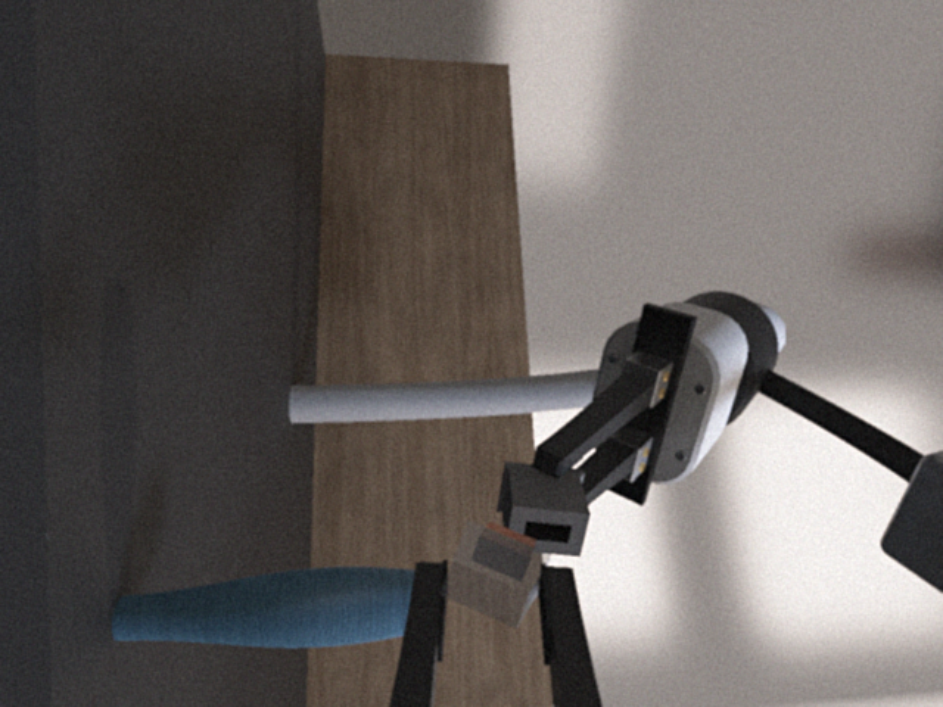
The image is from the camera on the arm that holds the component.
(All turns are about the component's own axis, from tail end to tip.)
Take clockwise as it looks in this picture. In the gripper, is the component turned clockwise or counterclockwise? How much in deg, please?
Clockwise, 18.4°
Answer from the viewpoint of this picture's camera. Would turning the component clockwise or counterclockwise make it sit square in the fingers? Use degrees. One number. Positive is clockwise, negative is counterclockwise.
-18.4
